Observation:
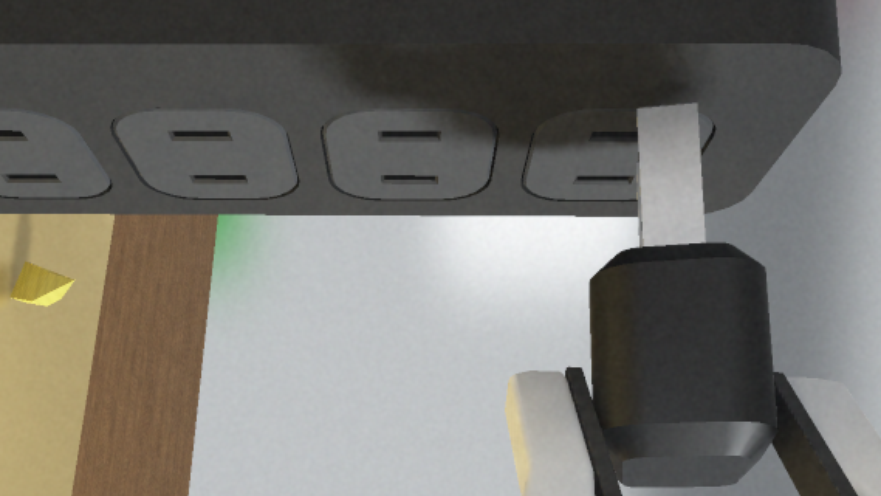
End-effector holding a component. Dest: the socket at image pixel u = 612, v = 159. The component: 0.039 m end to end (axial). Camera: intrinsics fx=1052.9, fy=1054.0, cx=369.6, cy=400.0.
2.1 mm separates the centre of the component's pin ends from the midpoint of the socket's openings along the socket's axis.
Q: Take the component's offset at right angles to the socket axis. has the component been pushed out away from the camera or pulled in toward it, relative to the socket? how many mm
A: pulled in toward the camera, 10.1 mm
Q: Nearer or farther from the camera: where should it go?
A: farther
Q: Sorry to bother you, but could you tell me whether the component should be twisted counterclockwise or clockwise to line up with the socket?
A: Clockwise
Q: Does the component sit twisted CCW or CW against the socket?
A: It sits twisted 11° CCW.
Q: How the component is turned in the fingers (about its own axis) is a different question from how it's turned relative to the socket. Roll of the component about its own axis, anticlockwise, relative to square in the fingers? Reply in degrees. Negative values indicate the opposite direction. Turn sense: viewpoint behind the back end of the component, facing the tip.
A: +15
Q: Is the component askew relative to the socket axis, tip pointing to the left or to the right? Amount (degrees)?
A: 0 deg
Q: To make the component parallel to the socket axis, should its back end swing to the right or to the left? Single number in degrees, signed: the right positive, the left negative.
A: 0
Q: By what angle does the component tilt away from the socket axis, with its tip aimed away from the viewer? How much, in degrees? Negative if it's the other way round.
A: +2
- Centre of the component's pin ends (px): [664, 134]
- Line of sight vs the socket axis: 65 deg
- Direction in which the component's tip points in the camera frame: [0.02, -0.97, 0.24]
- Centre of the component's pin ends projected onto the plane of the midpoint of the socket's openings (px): [664, 117]
